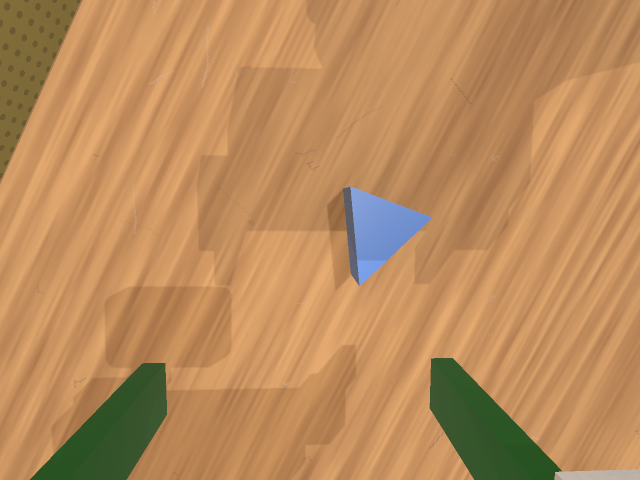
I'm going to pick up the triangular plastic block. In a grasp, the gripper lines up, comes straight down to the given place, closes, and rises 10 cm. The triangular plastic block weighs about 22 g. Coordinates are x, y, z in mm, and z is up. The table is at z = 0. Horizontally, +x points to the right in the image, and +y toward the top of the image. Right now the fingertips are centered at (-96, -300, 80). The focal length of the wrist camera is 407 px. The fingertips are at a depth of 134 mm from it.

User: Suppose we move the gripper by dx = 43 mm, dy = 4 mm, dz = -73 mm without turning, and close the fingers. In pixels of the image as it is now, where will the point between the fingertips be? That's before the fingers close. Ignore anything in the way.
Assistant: (384, 311)

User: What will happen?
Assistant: The fingers miss it, and close on air.

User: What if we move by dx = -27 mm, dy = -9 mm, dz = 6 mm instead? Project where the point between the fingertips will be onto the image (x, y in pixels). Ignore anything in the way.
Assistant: (214, 424)

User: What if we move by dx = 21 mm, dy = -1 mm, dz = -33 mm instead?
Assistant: (352, 351)

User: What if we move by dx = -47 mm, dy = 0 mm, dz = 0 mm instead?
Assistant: (153, 388)

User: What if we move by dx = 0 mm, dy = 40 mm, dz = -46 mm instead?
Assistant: (299, 248)

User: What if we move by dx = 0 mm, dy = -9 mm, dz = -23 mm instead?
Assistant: (300, 381)

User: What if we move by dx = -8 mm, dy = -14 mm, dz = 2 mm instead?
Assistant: (276, 430)

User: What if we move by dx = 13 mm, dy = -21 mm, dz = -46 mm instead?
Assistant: (330, 382)
